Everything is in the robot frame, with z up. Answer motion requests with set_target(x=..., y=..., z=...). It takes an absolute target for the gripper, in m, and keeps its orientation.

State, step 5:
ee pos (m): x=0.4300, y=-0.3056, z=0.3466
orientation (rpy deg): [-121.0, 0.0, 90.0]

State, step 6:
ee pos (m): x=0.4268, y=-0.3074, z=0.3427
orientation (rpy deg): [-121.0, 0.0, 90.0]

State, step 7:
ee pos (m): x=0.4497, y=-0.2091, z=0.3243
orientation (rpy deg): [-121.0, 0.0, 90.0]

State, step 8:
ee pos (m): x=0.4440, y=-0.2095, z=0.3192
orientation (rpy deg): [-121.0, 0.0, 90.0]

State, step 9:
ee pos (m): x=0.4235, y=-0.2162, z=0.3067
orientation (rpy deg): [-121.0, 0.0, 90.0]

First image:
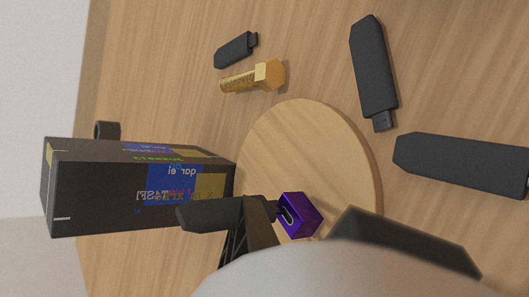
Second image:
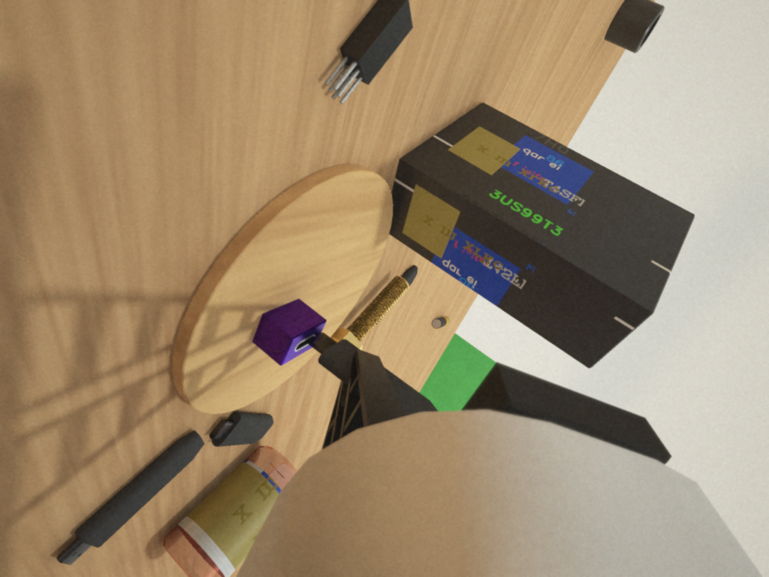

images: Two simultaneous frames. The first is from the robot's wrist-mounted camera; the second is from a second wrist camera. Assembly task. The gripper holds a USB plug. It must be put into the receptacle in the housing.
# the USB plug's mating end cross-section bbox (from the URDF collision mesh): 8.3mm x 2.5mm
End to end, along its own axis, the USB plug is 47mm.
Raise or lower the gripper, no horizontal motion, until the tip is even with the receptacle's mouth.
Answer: set_target(x=0.4235, y=-0.2162, z=0.3065)
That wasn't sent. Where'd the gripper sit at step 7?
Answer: x=0.4497, y=-0.2091, z=0.3243
